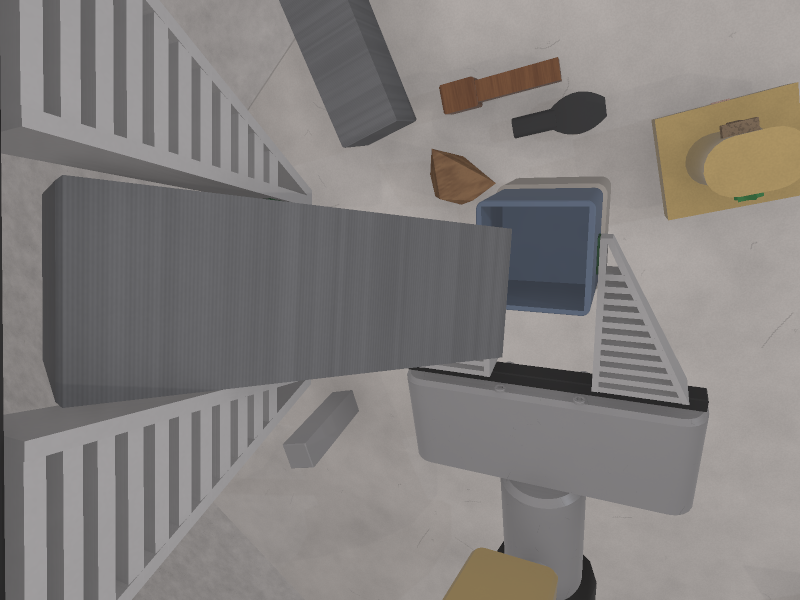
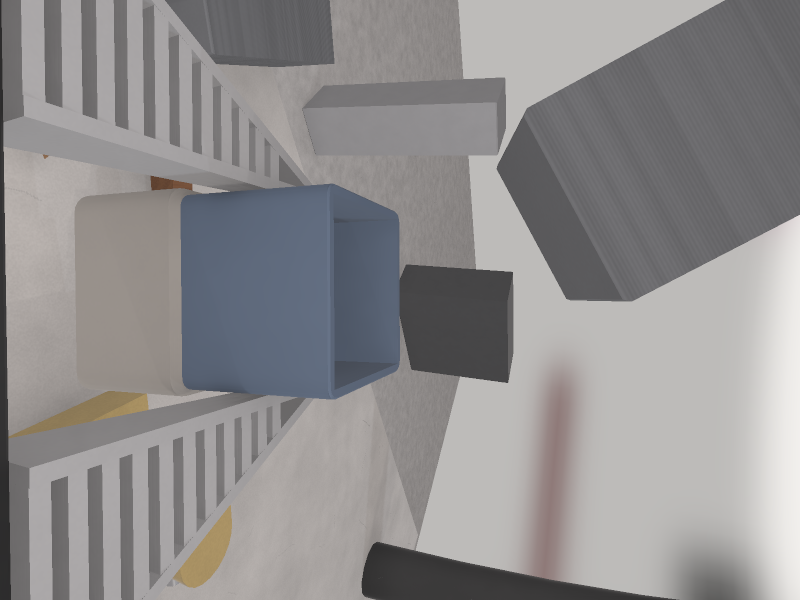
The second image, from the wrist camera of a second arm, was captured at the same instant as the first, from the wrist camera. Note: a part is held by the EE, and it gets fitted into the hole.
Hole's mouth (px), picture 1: (532, 258)
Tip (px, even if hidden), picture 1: (463, 288)
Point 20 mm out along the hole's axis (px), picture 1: (520, 273)
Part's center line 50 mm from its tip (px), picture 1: (319, 287)
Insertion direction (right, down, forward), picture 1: [0.41, -0.32, 0.86]
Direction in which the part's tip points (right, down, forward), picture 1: [0.79, -0.01, 0.61]
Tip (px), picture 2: (548, 222)
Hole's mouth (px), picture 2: (370, 291)
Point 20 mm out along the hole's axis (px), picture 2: (458, 291)
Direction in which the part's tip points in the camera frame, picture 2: [-0.88, 0.47, 0.05]
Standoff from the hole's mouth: 38.3 mm
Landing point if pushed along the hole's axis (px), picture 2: (369, 230)
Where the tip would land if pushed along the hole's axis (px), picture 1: (494, 257)

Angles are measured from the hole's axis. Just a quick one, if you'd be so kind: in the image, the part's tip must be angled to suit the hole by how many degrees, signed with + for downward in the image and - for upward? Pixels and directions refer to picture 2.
-26.7°

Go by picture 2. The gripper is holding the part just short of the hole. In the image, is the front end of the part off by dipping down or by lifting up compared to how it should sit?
down

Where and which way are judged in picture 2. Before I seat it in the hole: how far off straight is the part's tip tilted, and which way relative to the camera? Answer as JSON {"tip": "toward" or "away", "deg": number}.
{"tip": "toward", "deg": 17.5}

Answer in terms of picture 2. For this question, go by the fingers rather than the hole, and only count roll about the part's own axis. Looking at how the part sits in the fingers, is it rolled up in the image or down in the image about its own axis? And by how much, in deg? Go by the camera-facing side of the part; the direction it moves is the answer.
Up, 4.5°

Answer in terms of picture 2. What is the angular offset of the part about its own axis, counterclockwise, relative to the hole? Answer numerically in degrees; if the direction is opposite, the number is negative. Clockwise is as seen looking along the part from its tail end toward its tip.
3.1

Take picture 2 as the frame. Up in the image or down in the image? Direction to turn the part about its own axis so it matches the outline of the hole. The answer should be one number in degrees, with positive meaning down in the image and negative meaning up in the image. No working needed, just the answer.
-3.1
